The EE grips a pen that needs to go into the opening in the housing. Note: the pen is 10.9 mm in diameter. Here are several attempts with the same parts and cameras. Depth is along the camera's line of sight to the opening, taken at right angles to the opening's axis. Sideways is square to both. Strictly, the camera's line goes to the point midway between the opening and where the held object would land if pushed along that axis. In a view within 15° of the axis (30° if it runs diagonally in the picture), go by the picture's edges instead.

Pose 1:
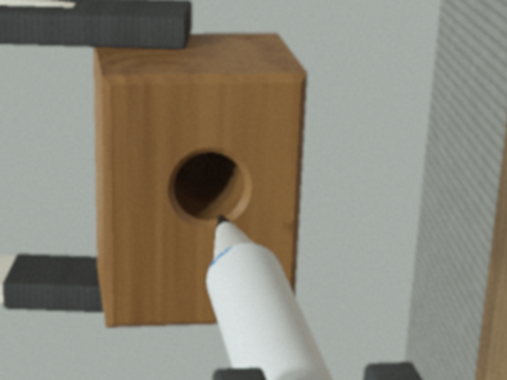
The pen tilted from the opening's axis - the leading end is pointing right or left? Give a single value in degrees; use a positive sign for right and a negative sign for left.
0

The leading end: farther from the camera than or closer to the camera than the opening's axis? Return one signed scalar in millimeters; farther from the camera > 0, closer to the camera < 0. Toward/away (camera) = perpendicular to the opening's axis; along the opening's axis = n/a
0

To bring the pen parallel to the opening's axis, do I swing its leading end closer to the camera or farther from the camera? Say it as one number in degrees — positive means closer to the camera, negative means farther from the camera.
0
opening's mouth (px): (209, 188)
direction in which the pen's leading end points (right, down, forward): [-0.11, -0.46, 0.88]
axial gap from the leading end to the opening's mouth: 15 mm

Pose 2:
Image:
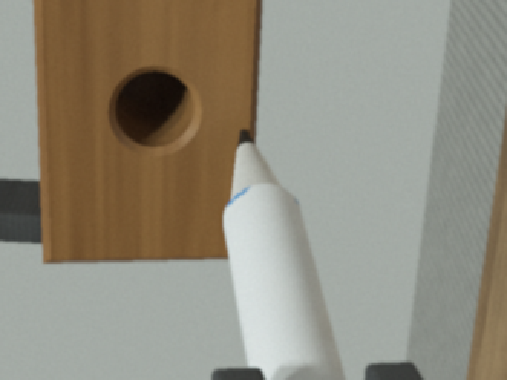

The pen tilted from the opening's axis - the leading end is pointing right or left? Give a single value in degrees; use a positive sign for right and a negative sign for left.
3

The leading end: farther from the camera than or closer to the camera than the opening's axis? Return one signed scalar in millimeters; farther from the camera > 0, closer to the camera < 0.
7

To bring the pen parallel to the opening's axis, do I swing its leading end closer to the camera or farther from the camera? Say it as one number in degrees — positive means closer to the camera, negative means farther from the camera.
-6
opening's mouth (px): (155, 111)
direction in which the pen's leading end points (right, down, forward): [-0.07, -0.62, 0.78]
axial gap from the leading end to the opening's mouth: 0 mm

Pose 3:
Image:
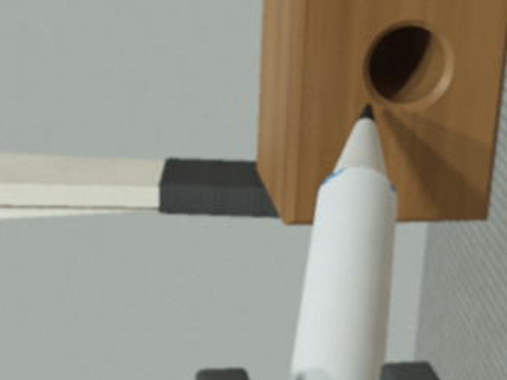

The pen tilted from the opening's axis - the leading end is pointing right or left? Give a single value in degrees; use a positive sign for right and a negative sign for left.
15

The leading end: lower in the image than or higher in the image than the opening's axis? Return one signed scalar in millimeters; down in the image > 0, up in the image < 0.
5

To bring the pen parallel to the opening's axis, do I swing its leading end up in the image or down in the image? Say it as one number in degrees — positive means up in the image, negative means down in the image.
-14
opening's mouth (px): (408, 66)
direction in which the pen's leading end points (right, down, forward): [0.15, -0.66, 0.73]
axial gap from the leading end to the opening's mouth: 4 mm

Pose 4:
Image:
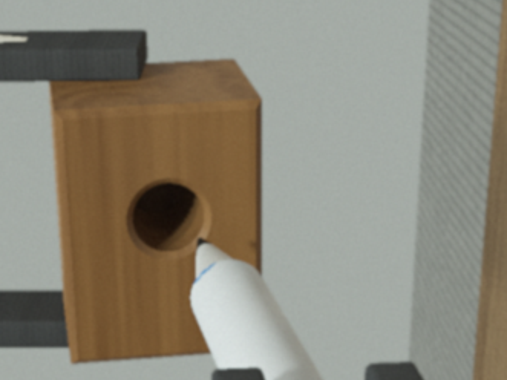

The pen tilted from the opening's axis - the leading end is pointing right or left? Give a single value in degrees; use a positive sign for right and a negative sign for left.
-2

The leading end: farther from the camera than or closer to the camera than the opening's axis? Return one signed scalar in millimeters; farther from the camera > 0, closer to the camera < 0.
1

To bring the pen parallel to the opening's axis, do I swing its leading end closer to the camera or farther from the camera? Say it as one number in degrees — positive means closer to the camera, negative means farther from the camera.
1
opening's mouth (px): (169, 219)
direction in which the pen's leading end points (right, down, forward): [-0.15, -0.42, 0.90]
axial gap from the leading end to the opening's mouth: 10 mm

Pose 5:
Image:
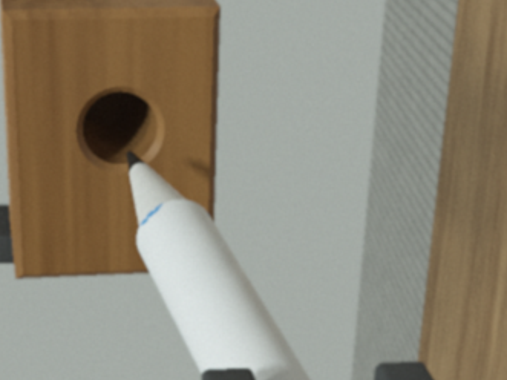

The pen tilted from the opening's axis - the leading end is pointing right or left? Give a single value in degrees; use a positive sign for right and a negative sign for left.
-5

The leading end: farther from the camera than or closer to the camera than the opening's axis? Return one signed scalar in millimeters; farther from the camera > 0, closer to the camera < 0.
0

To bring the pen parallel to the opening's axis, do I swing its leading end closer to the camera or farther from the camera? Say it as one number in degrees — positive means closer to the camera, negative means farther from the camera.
-9
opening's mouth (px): (120, 130)
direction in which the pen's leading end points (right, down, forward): [-0.28, -0.58, 0.77]
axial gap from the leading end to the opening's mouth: 11 mm
